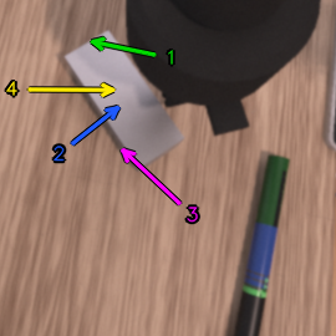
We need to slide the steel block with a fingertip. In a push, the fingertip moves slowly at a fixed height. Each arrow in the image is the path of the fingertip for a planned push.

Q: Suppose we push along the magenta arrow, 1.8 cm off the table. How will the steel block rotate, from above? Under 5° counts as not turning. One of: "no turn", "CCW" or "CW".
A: CW
